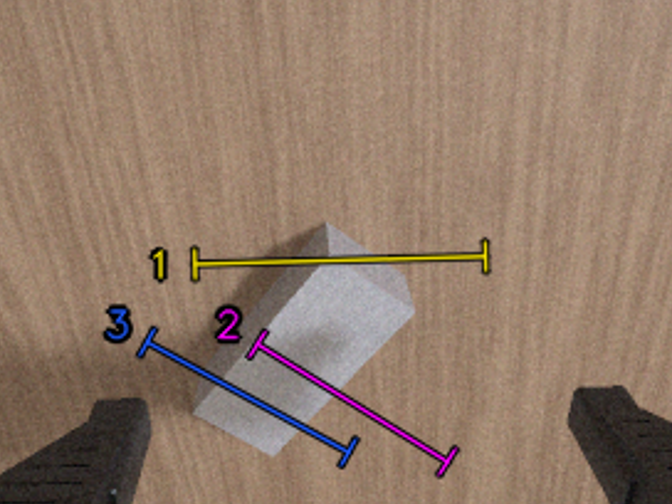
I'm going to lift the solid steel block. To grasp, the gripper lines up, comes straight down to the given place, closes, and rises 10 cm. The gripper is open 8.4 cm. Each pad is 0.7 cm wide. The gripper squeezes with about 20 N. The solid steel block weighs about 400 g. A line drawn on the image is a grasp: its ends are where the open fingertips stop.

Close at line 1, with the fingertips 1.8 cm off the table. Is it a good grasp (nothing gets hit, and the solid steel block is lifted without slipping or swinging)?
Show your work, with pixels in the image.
Open fingertips: (194, 264) and (485, 256)
Way in: clear.
The fingers overlap it by 0.4 cm from their tips.
They meet a corner or a slope.
That's too steep for friction to hold.
Answer: No.
